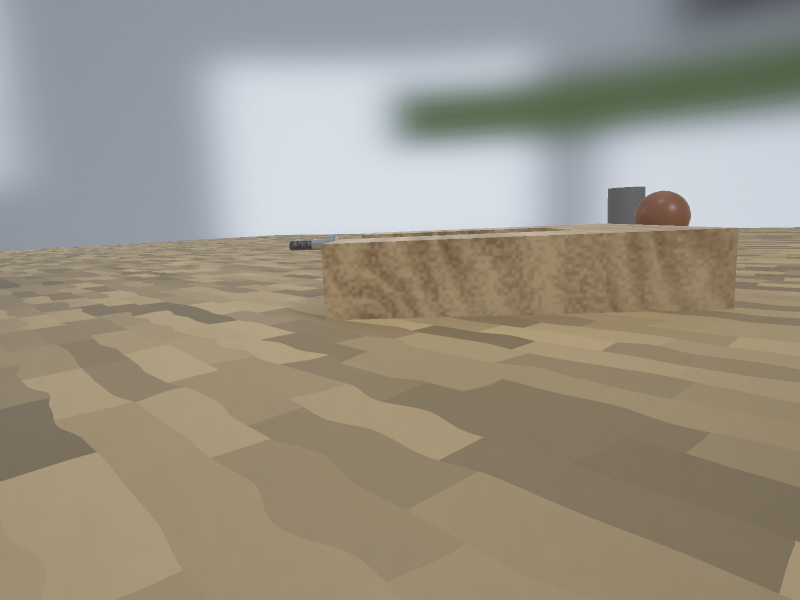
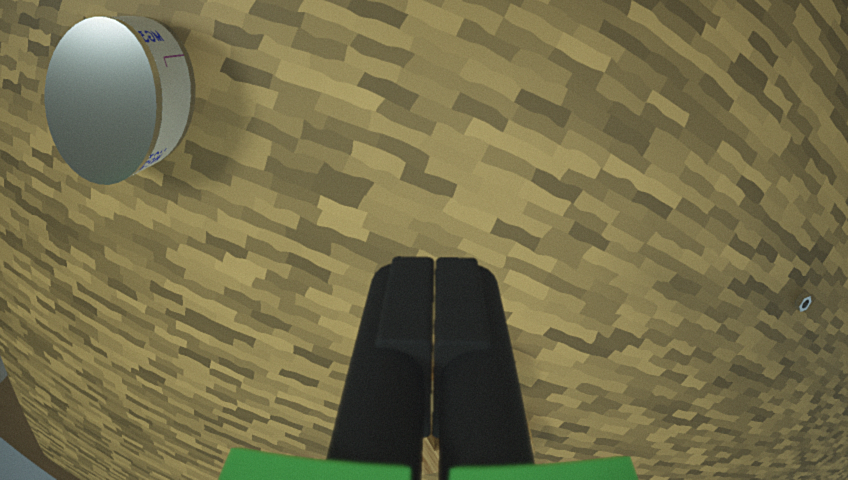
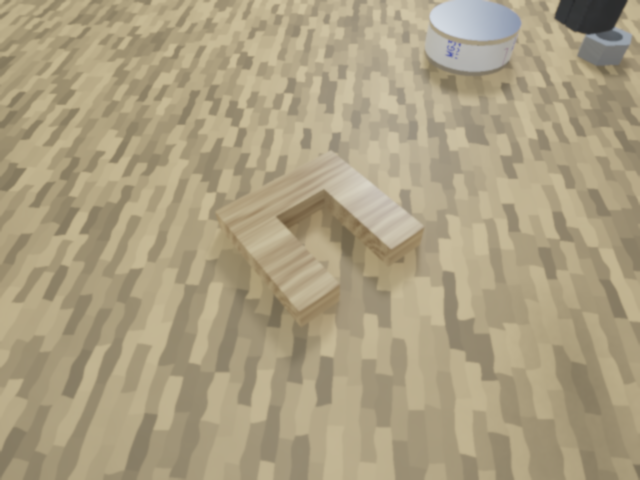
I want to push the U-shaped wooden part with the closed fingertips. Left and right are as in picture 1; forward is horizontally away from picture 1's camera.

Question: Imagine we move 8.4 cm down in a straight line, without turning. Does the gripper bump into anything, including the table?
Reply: No.
